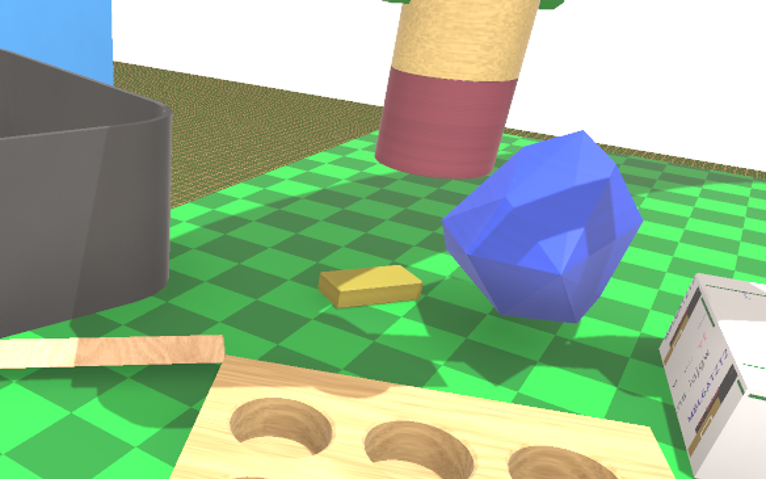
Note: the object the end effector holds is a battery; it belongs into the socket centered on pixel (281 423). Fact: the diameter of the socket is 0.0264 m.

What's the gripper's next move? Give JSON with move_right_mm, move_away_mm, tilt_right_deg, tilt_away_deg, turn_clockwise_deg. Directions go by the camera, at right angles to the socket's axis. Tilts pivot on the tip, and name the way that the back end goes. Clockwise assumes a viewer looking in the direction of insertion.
{"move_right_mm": -23.6, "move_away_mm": -24.6, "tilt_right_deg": 0, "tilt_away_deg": 0, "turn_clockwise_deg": 0}
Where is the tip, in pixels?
[432, 163]
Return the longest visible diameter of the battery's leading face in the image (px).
119 px
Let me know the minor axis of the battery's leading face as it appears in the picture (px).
28 px
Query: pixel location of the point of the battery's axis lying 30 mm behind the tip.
[466, 12]
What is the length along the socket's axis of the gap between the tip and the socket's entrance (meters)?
0.062 m
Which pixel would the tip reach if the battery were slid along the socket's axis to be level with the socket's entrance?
[379, 390]
